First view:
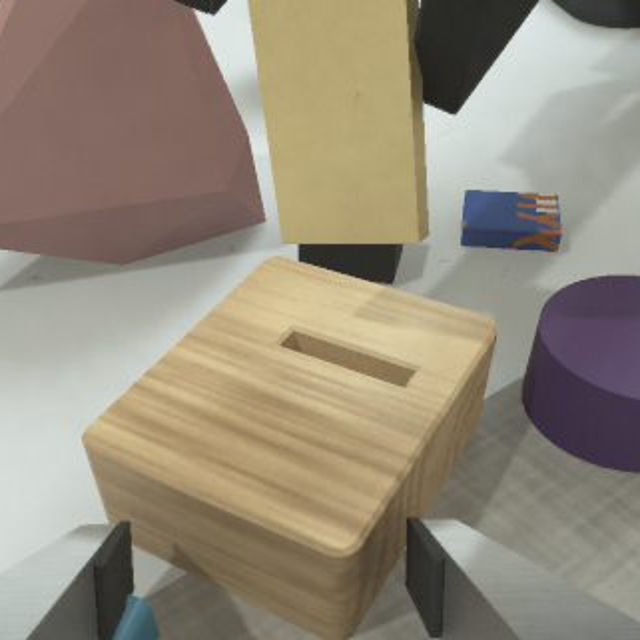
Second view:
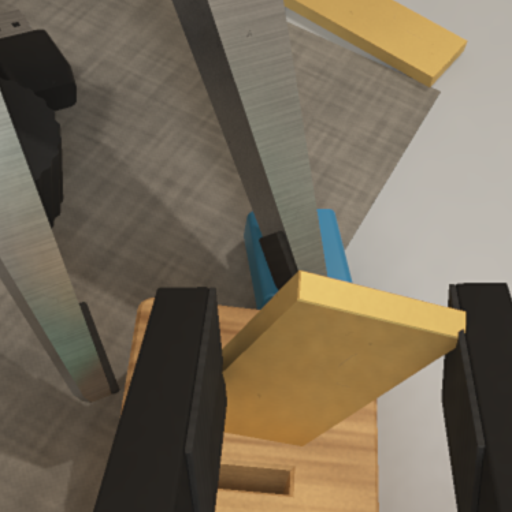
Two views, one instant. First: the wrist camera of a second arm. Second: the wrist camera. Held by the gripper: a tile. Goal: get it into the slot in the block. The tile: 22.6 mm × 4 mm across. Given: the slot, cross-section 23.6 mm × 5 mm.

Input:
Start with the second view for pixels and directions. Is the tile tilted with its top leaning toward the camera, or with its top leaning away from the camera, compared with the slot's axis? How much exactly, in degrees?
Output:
10 deg toward
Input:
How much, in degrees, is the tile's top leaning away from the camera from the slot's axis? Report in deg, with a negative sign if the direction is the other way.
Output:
-10
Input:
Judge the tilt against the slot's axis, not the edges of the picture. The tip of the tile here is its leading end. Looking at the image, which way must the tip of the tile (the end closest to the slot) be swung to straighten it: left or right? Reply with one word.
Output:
right
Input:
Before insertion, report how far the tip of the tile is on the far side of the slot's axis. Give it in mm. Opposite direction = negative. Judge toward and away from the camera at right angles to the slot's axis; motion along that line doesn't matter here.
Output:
-1
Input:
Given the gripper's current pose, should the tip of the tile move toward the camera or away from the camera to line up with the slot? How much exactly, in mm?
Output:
1 mm away
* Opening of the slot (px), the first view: (346, 354)
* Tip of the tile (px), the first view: (353, 240)
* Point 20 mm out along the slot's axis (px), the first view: (349, 249)
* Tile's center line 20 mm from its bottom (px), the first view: (338, 93)
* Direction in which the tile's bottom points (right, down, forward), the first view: [0.15, 0.85, 0.51]
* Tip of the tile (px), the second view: (238, 423)
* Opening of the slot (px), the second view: (225, 474)
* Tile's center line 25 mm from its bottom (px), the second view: (298, 375)
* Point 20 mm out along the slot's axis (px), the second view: (238, 420)
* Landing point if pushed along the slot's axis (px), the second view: (225, 480)
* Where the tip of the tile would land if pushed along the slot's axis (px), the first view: (349, 351)
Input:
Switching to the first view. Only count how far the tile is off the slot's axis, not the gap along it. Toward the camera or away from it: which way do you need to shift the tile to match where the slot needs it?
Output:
Toward
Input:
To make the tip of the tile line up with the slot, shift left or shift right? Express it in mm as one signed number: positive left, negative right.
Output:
0
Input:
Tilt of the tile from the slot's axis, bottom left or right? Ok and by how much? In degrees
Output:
8 deg right
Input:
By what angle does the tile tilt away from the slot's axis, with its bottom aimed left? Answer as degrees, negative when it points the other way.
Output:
-8
